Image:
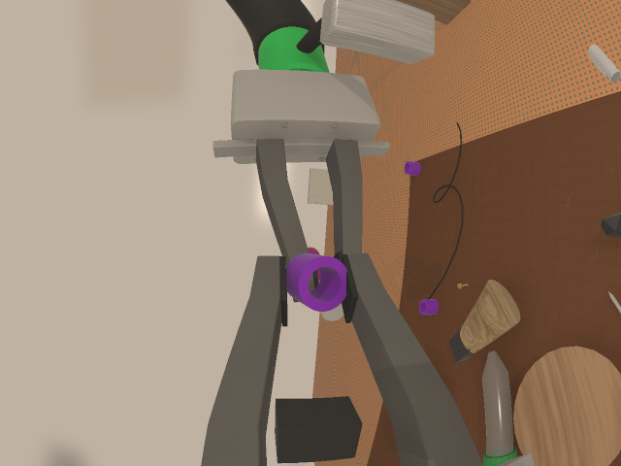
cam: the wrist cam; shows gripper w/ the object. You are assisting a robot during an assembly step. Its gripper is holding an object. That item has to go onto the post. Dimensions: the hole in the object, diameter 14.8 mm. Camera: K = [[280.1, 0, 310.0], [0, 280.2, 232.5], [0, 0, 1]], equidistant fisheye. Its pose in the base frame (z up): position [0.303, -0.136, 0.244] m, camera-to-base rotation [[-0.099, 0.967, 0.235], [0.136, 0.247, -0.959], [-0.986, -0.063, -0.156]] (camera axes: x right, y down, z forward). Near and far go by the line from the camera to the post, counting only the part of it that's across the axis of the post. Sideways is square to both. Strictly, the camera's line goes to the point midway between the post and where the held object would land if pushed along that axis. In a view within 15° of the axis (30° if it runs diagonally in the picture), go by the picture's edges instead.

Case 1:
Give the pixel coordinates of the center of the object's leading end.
(306, 277)
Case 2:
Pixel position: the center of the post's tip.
(333, 311)
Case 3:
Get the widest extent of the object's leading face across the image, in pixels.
48 px
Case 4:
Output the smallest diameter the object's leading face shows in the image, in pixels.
44 px
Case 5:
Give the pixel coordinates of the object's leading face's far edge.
(316, 298)
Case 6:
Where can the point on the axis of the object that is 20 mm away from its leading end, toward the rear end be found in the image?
(324, 284)
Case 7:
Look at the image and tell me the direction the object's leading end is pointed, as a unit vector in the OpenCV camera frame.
[-0.38, 0.01, 0.92]
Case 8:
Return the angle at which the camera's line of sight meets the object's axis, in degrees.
23°
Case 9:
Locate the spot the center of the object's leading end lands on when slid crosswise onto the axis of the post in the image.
(336, 316)
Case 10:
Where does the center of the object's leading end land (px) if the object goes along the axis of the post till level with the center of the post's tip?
(305, 273)
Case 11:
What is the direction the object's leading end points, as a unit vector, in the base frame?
[0.27, -0.94, 0.23]
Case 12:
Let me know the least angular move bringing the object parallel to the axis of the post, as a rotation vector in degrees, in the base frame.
[13, 0, -16]
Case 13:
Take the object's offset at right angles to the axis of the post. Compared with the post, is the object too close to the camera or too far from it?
Too close
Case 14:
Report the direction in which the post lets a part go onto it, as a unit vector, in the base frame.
[0.00, -1.00, 0.01]
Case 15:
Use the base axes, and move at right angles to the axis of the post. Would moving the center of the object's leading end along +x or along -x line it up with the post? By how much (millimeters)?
+x, 21.7 mm
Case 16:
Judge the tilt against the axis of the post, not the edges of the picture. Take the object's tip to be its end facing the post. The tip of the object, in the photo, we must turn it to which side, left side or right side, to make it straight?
right
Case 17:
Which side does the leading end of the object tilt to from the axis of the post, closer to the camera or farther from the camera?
Farther
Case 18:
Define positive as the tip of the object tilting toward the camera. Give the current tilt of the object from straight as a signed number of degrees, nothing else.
-9
